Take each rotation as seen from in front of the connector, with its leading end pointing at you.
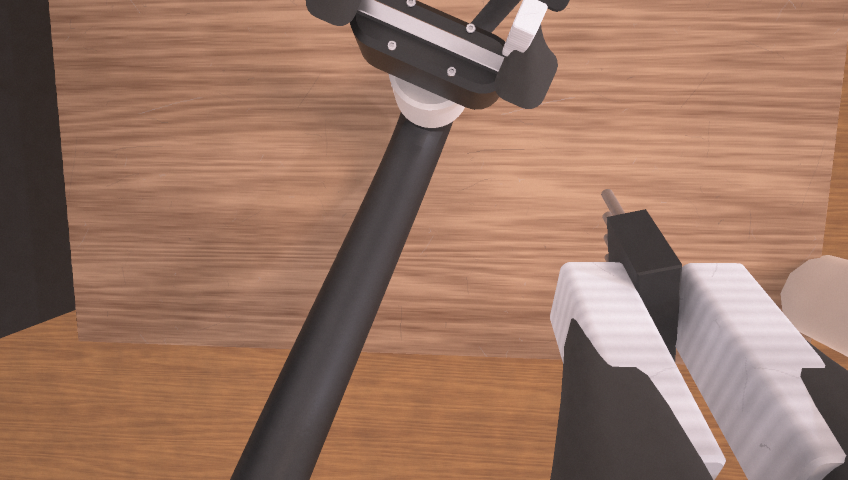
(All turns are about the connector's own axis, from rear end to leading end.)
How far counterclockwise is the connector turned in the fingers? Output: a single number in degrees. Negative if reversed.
-15
